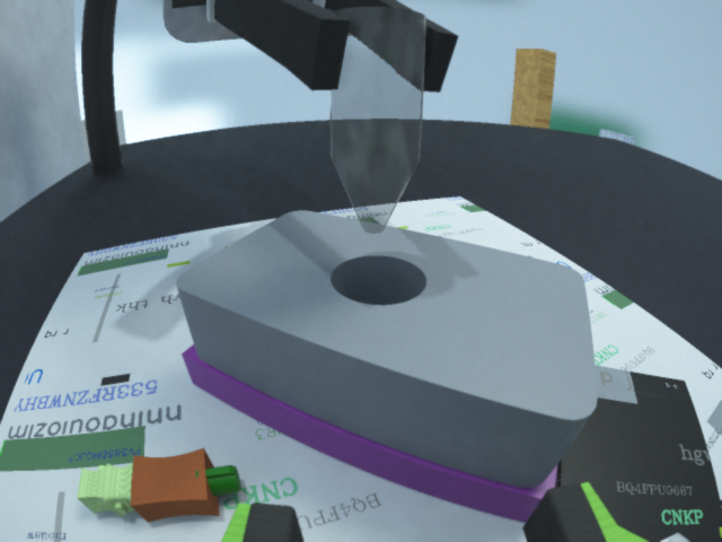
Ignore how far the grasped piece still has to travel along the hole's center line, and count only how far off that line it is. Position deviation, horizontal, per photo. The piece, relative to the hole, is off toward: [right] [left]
Left
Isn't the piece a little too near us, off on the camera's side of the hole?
No
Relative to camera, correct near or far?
Near
